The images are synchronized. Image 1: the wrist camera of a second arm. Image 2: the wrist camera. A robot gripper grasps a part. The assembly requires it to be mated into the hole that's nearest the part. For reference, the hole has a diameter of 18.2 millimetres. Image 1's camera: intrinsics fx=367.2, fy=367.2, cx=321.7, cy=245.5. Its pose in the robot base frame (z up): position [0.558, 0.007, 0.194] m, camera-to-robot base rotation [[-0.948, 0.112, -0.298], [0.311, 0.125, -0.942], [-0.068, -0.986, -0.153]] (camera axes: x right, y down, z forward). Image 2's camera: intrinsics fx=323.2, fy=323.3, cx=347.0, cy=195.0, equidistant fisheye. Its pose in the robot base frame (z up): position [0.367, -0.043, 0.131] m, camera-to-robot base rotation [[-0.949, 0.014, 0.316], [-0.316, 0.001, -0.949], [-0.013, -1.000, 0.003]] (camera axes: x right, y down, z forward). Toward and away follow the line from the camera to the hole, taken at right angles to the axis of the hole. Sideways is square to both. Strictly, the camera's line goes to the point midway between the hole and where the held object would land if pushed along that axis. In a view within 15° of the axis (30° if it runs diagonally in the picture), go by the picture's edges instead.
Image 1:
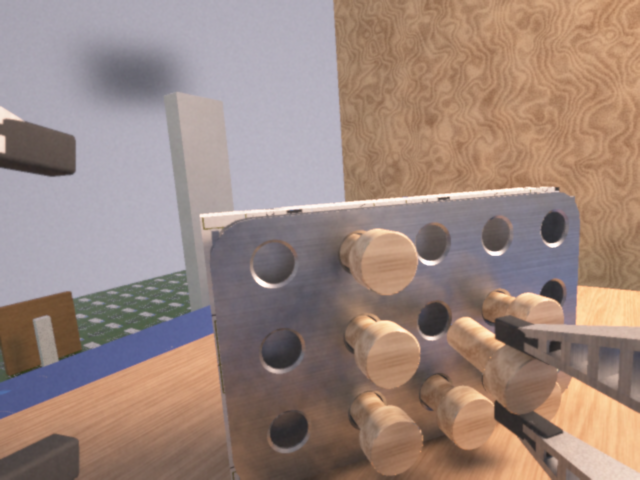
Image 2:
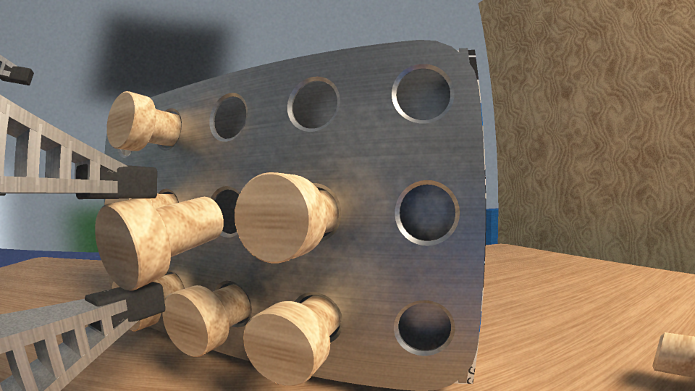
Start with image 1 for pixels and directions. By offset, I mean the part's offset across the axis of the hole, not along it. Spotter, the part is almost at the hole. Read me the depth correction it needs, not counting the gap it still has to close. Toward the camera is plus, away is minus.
+3.8 mm
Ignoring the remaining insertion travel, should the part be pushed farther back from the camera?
No.
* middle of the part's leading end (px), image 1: (459, 331)
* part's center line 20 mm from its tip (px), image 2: (169, 230)
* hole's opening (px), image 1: (434, 320)
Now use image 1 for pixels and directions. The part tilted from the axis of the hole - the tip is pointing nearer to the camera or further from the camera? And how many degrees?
4 deg nearer
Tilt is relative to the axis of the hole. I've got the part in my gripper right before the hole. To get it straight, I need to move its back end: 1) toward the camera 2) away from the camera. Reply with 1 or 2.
1
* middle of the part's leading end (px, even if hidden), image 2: (210, 217)
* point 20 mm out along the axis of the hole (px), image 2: (191, 214)
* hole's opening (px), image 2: (226, 211)
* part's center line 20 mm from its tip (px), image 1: (489, 354)
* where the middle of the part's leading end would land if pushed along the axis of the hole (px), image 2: (233, 215)
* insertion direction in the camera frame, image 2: [0.32, 0.00, 0.95]
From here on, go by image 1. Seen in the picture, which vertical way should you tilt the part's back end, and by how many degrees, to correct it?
Up, 8°
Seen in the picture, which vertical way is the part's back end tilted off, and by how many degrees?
Down, 8°
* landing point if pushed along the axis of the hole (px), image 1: (440, 321)
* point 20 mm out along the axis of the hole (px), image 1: (461, 334)
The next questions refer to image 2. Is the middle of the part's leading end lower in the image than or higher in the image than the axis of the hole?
lower
